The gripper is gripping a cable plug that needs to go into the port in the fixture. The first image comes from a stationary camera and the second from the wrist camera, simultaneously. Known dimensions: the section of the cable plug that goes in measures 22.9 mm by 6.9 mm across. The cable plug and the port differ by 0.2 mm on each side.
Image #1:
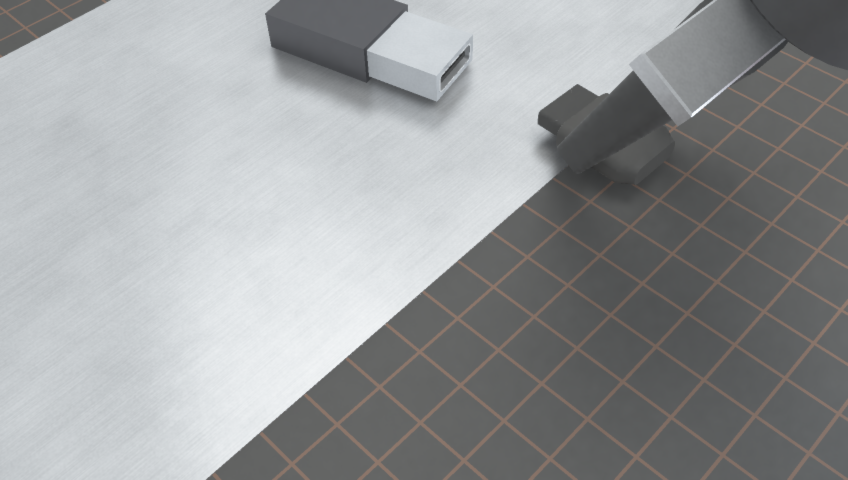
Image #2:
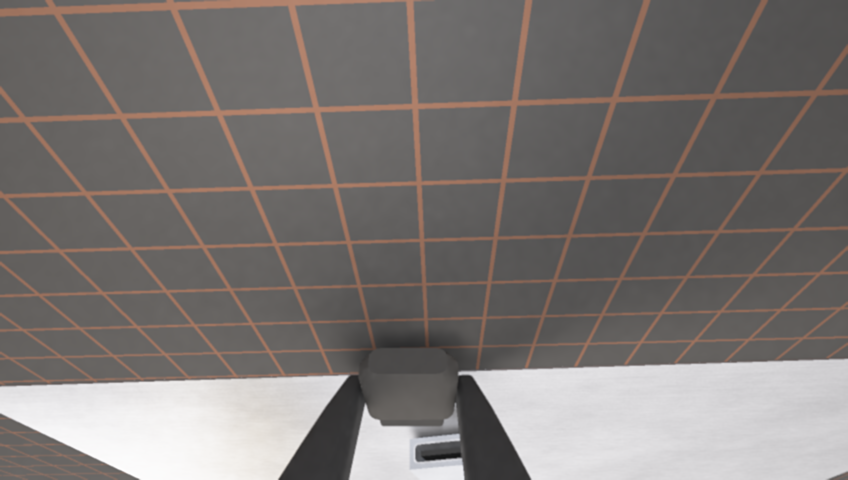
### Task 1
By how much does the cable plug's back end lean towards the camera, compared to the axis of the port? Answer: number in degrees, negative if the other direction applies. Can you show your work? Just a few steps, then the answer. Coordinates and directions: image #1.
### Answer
If it were straight, the cable plug would be seen about 75° from end-on
It's seen about 64° from end-on
Its back end leans 75 - 64 = 11° nearer to the camera, so its tip points further from the camera
Answer: +11
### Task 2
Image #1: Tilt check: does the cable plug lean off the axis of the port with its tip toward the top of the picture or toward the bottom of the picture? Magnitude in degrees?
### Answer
Up, 10°
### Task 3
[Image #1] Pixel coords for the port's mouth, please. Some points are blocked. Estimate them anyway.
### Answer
(455, 67)
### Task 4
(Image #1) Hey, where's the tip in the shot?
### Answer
(557, 103)
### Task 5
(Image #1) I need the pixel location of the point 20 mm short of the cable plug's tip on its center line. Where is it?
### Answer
(600, 129)
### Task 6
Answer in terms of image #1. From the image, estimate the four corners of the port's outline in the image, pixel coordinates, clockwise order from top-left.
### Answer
(469, 43), (469, 58), (440, 92), (440, 77)
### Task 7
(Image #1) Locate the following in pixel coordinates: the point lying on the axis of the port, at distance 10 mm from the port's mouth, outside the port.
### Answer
(478, 75)
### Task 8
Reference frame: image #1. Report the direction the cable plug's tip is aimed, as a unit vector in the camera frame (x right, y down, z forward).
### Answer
[-0.70, -0.54, 0.47]
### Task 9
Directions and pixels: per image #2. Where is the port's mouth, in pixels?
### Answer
(440, 451)
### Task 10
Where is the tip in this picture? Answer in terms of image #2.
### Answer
(412, 416)
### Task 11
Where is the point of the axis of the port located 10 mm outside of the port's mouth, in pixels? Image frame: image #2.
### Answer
(434, 444)
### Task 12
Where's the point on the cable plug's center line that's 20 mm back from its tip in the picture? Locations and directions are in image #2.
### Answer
(410, 394)
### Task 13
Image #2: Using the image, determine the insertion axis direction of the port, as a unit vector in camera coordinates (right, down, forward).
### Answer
[0.27, 0.66, 0.71]
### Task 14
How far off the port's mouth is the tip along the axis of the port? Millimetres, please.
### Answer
43.4 mm
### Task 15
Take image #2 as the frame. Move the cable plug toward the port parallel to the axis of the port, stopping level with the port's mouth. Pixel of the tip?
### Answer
(440, 451)
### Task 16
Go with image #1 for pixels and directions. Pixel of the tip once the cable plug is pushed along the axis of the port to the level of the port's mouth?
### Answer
(455, 67)
